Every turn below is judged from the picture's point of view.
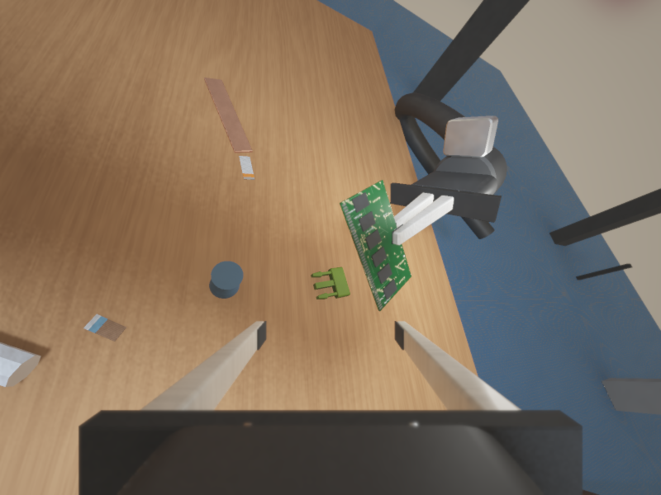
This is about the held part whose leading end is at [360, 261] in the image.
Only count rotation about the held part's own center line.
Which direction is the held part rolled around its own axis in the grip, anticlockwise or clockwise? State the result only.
anticlockwise

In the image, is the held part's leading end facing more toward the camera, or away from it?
toward
